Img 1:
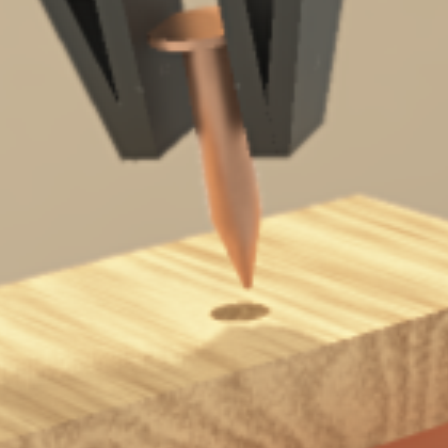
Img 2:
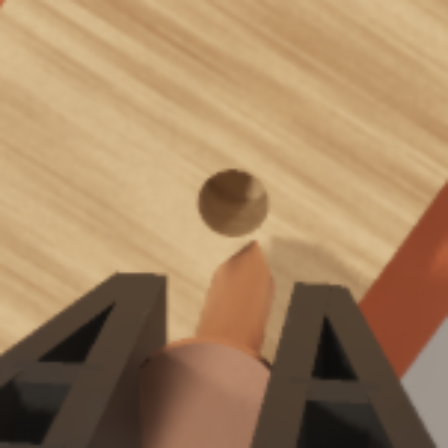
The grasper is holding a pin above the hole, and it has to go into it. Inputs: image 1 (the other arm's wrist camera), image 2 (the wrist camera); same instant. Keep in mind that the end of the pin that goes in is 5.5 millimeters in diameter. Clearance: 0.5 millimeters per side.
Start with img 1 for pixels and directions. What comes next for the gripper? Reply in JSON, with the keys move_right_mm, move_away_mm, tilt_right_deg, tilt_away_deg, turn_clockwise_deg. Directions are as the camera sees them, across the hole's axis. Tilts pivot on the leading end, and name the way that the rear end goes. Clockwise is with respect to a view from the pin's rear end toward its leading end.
{"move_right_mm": -1.0, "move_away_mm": 3.1, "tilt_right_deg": 6, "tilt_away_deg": 4, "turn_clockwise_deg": 0}
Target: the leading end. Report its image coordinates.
(248, 287)
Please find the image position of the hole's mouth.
(239, 312)
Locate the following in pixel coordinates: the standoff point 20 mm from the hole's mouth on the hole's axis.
(229, 127)
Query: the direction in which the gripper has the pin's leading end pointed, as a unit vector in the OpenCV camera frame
[0.14, 0.95, 0.26]
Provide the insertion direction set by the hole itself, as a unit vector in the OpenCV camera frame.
[0.05, 0.98, 0.20]
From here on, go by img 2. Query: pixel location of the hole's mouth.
(233, 203)
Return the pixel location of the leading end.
(254, 244)
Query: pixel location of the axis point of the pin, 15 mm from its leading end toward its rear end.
(232, 325)
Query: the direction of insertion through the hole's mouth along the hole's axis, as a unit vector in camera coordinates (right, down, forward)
[0.02, -0.30, 0.95]
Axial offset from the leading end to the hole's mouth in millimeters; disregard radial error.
4 mm
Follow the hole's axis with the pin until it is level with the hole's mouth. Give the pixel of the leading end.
(256, 230)
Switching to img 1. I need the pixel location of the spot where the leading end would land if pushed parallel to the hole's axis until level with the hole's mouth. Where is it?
(249, 321)
